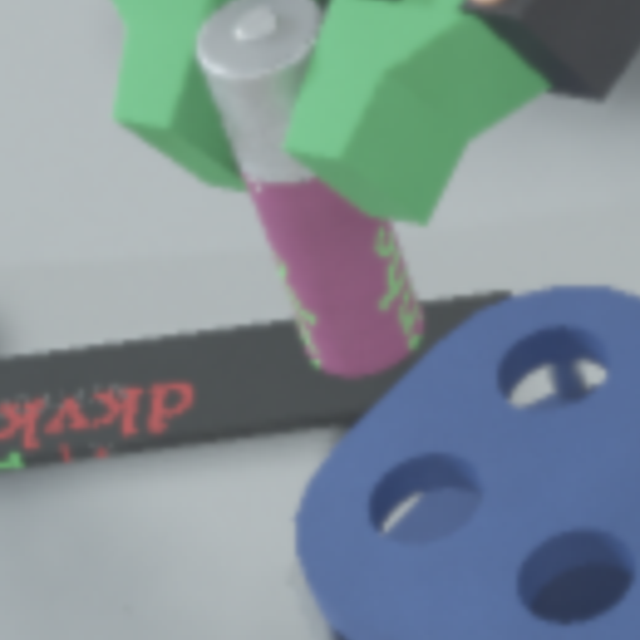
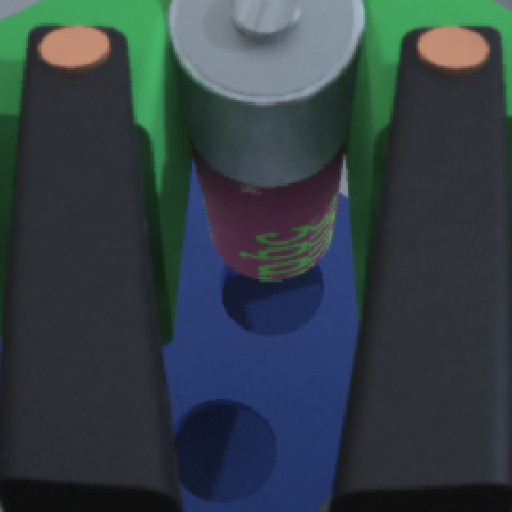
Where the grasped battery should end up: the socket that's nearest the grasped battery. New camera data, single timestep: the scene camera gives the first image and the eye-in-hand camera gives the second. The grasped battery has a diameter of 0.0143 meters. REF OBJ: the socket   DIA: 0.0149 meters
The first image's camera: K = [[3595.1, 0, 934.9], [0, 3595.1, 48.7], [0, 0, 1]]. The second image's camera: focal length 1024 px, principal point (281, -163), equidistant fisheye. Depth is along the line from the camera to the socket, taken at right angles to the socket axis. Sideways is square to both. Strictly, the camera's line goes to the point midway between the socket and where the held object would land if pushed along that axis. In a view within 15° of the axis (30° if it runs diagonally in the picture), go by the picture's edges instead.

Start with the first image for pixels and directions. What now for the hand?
It's lined up and straight, so push it straight in.
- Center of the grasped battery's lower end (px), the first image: (366, 333)
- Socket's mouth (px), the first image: (425, 498)
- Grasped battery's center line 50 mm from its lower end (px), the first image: (258, 30)
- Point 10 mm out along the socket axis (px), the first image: (407, 446)
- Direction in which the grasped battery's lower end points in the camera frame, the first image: [0.13, 0.73, 0.67]
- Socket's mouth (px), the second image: (271, 286)
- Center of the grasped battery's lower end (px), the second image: (271, 222)
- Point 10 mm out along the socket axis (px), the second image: (270, 268)
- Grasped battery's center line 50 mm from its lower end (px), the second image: (265, 14)
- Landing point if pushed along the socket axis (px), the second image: (273, 285)
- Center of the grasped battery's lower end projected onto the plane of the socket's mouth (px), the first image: (423, 498)
